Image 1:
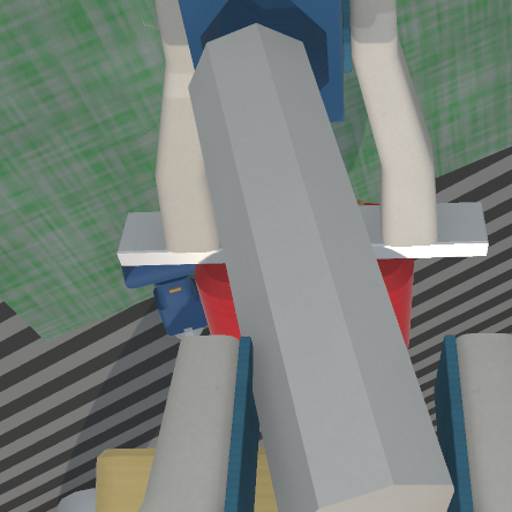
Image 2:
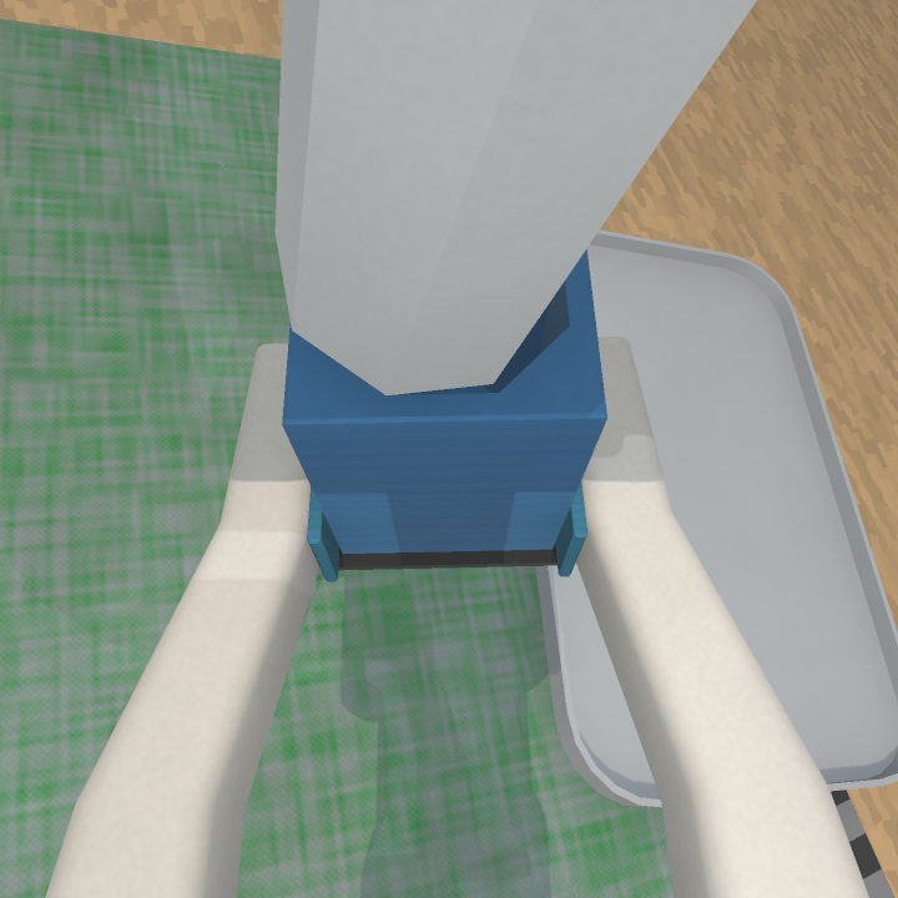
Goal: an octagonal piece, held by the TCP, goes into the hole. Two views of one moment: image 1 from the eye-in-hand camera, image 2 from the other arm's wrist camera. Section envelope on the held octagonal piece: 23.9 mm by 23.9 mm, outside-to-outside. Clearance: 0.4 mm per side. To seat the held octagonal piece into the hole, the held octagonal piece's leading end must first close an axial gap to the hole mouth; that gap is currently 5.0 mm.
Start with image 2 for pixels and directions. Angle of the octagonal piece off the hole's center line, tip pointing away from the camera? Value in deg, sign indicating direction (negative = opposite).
+5
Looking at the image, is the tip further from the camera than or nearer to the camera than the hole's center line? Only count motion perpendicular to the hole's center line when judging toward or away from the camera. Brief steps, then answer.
Image 2: tip at (413, 272), hole at (442, 285)
Image 1: tip at (253, 85), hole at (266, 59)
Let g be the gap along the axis, d the offset away from image 2's camera, and s the offset to the right in image 2
s ≈ -2.7 mm
In image 2 it looks 1.2 mm out along the axis: 0.6 g + 0.8 d + 0.02 s = 1.2
In image 1 it looks 5.0 mm out along the axis: 0.54 g - 0.82 d - 0.21 s = 5.0
Solving: g = 5.0 mm, d = -2.1 mm
=> Nearer
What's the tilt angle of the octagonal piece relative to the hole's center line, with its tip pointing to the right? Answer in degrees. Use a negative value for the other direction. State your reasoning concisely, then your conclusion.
Tip at (413, 272)
20 mm back along its center line: (469, 110)
If it were straight, that would be at (400, 88)
The difference has a component of 68.2 px to the right
At about 14.66 px/mm, that's 68.2 / 14.66 = 4.7 mm
Its tail end leans asin(4.7 / 20) = 14° that way, so its tip points to the left
=> -14
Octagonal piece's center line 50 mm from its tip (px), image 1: (307, 280)
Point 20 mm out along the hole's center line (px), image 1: (260, 124)
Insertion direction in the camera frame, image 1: [0.00, -0.86, 0.51]
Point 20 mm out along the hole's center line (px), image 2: (438, 123)
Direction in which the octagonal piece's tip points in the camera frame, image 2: [-0.23, 0.34, 0.91]
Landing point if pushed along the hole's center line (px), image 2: (416, 304)
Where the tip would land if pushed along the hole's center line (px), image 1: (255, 70)
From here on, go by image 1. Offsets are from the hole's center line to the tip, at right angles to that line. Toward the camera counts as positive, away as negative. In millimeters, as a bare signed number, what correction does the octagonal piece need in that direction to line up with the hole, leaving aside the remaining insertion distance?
2.7
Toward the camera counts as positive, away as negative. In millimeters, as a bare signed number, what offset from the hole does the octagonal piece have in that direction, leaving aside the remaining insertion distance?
-2.7
